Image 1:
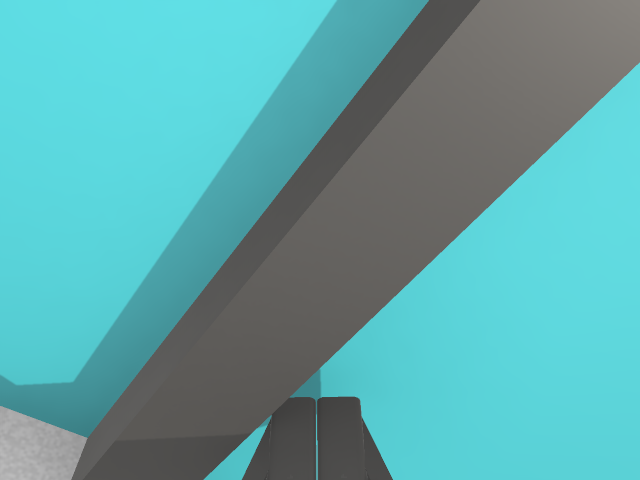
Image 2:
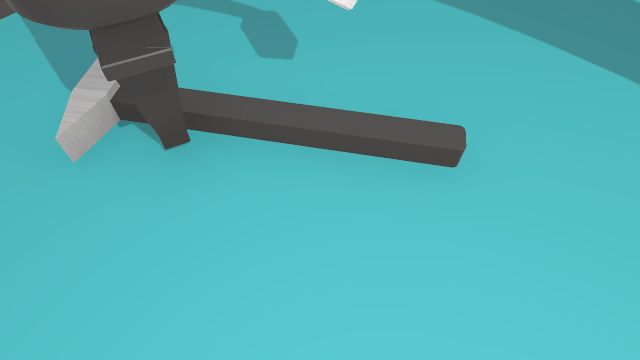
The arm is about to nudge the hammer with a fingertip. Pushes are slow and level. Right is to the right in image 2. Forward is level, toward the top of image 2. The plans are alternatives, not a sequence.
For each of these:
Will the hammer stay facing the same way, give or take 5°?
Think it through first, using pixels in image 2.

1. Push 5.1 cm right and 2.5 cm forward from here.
Center of mass: [131, 95]
Path: [174, 136] to [270, 104]
Looking along the push, its line passes 4.0 cm right of the center of mass.
Pushing on the right turns it counterclockwise.
Answer: No.

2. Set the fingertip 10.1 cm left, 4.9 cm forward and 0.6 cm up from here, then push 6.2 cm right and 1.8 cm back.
Center of mass: [131, 95]
Path: [23, 67] to [116, 88]
Looking along the push, its line passes 0.1 cm right of the center of mass.
That leaves almost no lever to turn it.
Answer: Yes.

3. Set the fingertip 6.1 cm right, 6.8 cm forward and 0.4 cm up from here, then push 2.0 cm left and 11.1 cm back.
Center of mass: [131, 95]
Path: [289, 53] to [239, 196]
Looking along the push, its line passes 8.4 cm left of the center of mass.
Pushing on the left turns it clockwise.
Answer: No.
